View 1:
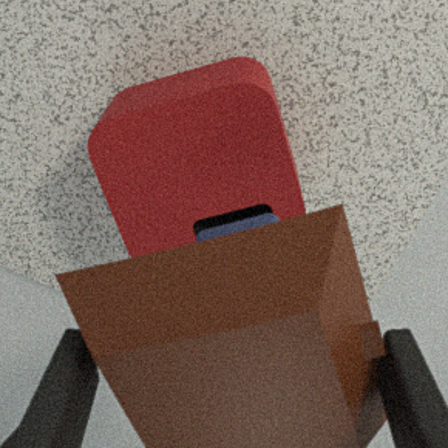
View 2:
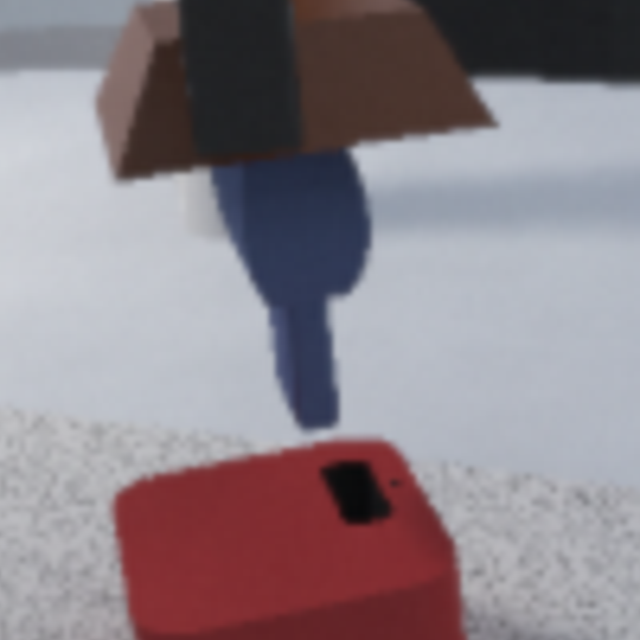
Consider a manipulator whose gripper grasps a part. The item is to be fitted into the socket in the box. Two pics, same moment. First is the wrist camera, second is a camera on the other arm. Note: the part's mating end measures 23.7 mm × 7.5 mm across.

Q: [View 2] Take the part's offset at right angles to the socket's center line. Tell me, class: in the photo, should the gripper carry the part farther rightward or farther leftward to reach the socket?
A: It should carry it farther rightward.
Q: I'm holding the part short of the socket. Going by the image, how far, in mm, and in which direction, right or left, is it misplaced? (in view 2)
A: 6.4 mm, left
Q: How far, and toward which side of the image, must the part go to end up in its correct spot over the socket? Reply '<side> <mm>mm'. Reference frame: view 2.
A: right 6.4mm
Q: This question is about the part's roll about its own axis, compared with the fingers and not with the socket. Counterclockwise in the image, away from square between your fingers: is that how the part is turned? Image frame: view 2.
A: Yes
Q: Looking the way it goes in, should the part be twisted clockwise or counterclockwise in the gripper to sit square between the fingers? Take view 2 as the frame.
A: It should be twisted clockwise in the gripper.
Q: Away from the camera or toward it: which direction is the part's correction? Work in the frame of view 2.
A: Toward the camera.
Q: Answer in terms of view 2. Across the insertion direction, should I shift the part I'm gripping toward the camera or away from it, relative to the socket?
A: I should shift it toward the camera.
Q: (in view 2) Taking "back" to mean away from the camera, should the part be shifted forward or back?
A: forward
